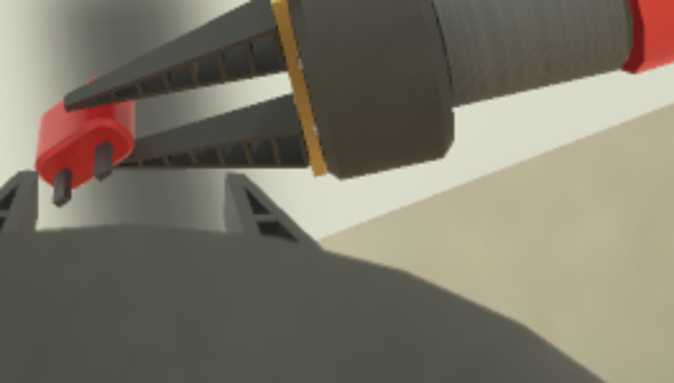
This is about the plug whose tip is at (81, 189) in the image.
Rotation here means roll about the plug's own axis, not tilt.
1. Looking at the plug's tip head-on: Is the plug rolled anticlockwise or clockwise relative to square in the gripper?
anticlockwise
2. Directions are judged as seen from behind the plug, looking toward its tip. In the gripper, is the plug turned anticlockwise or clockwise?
clockwise
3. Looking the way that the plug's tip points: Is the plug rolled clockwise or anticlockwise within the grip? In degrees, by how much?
clockwise, 24 degrees
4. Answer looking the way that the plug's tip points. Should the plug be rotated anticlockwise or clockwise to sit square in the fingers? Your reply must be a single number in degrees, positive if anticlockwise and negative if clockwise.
24
